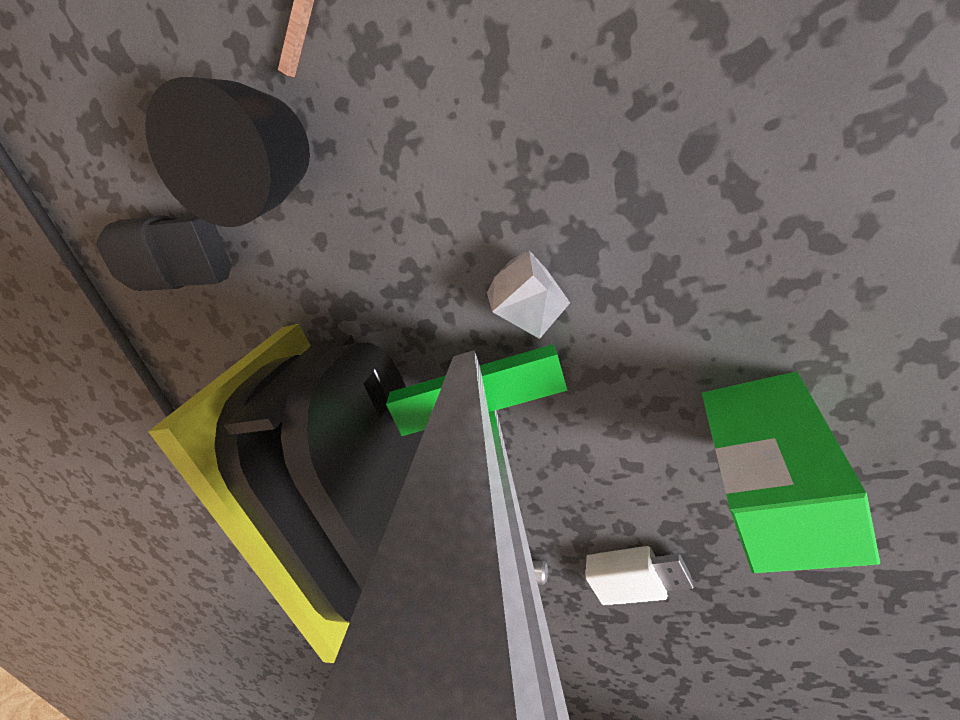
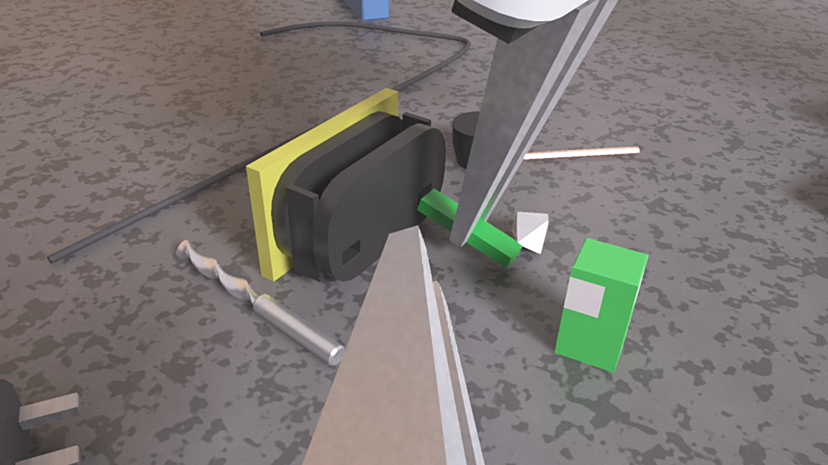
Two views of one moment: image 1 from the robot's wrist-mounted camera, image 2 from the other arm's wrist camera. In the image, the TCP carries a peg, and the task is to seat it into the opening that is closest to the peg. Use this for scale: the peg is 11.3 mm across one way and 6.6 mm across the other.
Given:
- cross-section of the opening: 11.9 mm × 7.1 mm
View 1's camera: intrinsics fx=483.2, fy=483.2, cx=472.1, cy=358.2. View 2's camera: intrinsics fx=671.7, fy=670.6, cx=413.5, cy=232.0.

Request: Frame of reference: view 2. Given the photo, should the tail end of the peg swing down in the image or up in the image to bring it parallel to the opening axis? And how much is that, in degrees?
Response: 12° up
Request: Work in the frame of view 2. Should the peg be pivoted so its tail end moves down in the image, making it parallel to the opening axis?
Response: No
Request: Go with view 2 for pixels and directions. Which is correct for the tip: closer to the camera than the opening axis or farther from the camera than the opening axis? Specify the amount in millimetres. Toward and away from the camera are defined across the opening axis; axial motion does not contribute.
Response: 6.1 mm closer
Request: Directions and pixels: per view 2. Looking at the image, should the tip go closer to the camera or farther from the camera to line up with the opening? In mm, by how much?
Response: 6.1 mm farther
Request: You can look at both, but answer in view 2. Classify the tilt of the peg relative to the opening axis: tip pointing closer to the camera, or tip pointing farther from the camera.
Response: Closer
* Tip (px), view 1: (395, 413)
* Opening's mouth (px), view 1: (377, 394)
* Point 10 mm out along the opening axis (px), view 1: (407, 389)
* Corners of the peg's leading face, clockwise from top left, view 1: (389, 391), (404, 423), (401, 436), (386, 404)
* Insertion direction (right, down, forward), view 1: [-0.91, 0.15, 0.38]
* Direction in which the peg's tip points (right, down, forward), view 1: [-0.95, 0.28, 0.15]
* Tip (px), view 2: (425, 199)
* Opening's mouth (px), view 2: (425, 194)
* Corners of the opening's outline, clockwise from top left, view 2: (418, 193), (432, 182), (431, 195), (418, 206)
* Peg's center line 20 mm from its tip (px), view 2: (461, 222)
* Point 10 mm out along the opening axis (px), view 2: (443, 200)
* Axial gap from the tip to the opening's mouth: 4.2 mm
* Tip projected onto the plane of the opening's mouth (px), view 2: (418, 196)
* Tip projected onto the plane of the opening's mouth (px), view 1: (383, 415)
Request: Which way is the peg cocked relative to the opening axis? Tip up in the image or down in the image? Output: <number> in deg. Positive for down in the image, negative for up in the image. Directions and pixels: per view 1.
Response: 8
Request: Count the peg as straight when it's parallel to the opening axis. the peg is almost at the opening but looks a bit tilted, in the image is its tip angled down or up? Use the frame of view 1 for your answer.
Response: its tip is angled down.
